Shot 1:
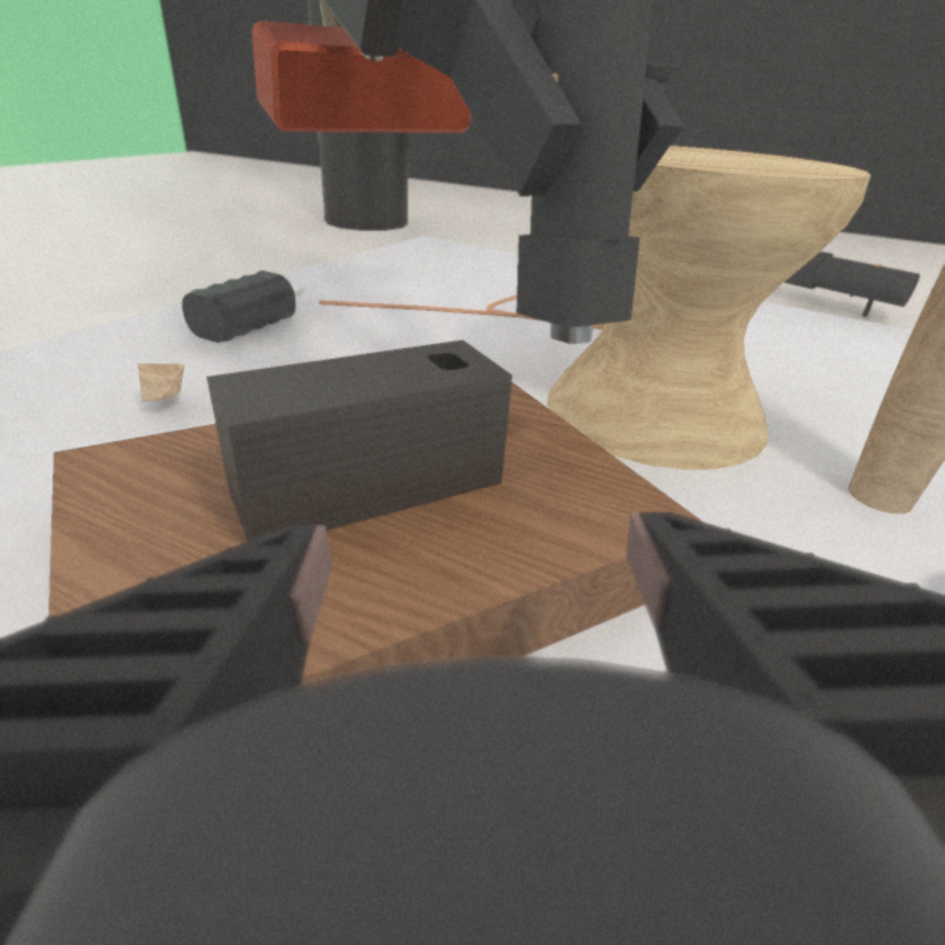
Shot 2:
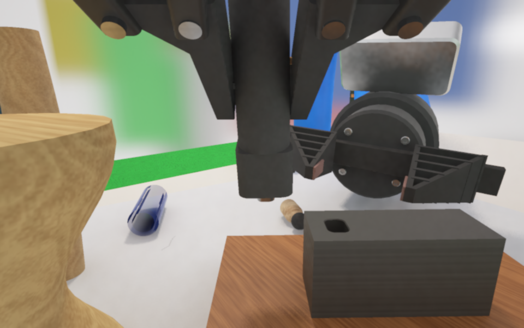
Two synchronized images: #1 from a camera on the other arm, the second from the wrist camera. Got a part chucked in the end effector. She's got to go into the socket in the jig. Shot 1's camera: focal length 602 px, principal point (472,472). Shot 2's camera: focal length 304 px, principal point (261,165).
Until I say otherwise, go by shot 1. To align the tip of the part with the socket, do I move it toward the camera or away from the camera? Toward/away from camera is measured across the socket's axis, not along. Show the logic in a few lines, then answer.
Shot 1: tip at (570,339), socket at (448,360)
Shot 2: tip at (265,195), socket at (336,225)
Let g be the gap along the axis, d the offset away from shot 1's camera, and s the offset to the right in shot 1
s ≈ 26.3 mm
In shot 1 it looks 5.7 mm out along the axis: 0.92 g + 0.38 d - 0.04 s = 5.7
In shot 2 it looks 8.1 mm out along the axis: 0.9 g - 0.41 d + 0.14 s = 8.1
Solving: g = 6.2 mm, d = 2.8 mm
Final answer: Toward

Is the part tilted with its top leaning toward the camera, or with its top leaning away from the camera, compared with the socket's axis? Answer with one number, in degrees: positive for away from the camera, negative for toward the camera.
+8

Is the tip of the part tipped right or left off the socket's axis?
Right
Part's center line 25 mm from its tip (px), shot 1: (579,215)
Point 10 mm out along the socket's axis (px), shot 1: (450,316)
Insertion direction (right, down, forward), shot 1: [-0.06, 0.84, 0.54]
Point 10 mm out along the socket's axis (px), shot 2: (337,197)
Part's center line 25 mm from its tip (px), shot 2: (263,130)
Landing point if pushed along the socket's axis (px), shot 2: (266,211)
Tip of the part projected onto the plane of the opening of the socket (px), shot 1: (566,365)

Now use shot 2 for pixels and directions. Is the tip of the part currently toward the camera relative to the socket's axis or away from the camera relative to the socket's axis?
Away

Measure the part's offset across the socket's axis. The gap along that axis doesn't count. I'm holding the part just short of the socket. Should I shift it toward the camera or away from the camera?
I should shift it toward the camera.
